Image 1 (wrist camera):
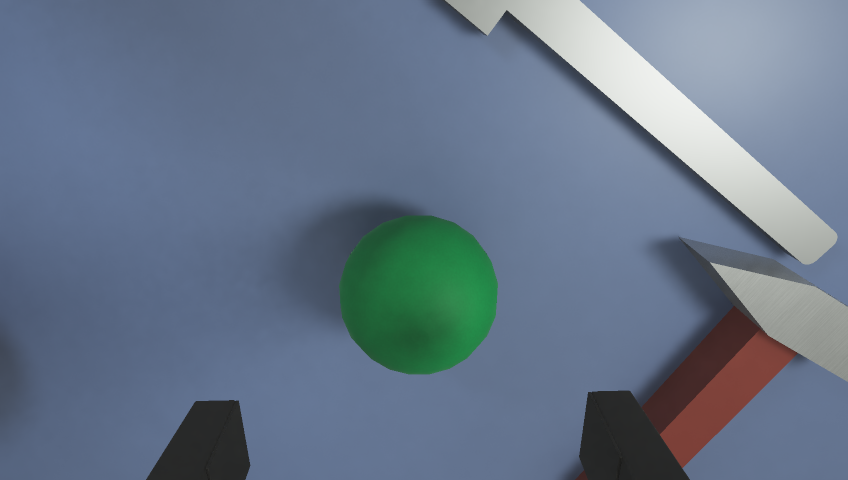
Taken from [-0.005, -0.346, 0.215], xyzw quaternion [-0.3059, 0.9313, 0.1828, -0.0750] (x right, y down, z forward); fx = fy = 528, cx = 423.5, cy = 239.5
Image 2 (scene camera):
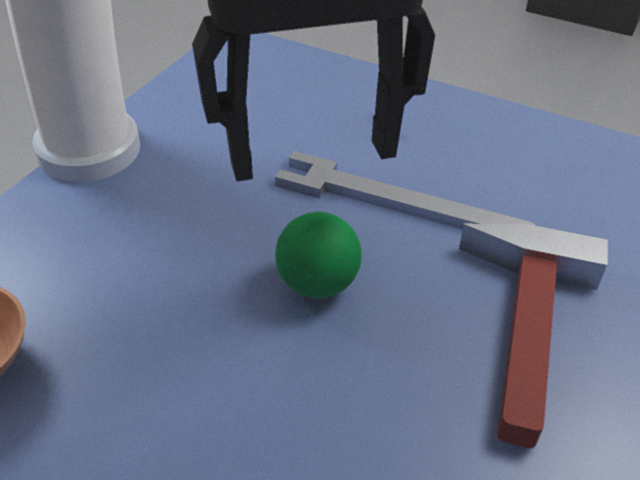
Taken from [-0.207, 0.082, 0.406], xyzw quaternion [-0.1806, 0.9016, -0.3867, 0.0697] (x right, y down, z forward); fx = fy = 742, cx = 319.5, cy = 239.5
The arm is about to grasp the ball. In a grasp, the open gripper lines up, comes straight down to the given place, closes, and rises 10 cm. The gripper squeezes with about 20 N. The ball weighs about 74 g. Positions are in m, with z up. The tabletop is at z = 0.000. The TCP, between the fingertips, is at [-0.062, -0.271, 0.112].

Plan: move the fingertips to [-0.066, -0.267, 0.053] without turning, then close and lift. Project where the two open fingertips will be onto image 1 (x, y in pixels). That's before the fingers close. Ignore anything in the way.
[296, 324] and [531, 319]

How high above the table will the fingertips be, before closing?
0.053 m

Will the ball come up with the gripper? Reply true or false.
false

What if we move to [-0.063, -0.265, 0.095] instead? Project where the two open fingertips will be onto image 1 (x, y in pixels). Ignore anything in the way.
[253, 405] and [551, 397]
